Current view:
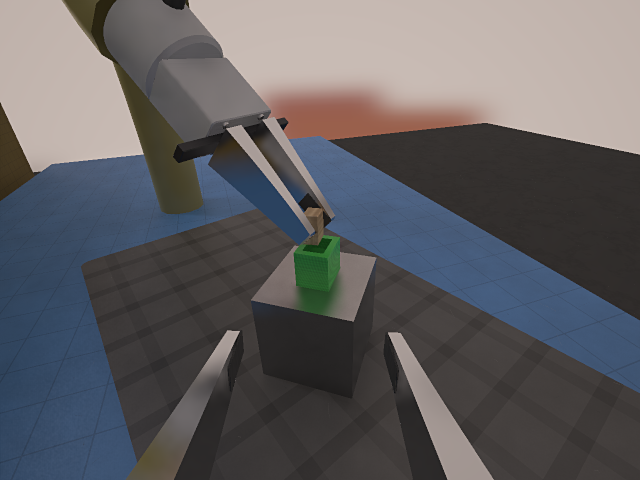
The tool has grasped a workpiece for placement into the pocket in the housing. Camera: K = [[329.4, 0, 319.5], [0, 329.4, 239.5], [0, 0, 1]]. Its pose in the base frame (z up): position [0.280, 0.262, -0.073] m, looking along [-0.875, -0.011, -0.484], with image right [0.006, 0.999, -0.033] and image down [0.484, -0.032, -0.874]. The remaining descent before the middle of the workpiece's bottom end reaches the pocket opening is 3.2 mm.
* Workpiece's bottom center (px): [313, 240]
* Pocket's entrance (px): [317, 244]
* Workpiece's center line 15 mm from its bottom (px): [312, 220]
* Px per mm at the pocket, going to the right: 1.4
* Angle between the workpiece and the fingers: 46 deg
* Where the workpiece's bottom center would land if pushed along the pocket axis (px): [313, 244]
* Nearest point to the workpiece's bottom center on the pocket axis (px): [317, 240]
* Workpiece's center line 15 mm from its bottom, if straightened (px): [312, 221]
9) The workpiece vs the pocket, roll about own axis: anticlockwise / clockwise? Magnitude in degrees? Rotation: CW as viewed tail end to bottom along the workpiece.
6 deg anticlockwise
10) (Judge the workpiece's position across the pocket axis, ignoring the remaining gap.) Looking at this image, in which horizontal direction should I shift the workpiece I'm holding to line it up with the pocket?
To the right.
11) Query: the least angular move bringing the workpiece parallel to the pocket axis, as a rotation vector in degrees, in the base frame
[1, 4, 0]
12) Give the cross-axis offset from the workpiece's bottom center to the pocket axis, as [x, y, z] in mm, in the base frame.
[0.9, 3.1, 0.0]
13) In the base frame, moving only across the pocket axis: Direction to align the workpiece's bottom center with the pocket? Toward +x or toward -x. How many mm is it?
0.9 mm +x
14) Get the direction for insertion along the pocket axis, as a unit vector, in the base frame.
[0.00, 0.00, -1.00]
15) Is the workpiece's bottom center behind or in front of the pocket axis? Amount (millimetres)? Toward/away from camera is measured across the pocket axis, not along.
1.0 mm behind
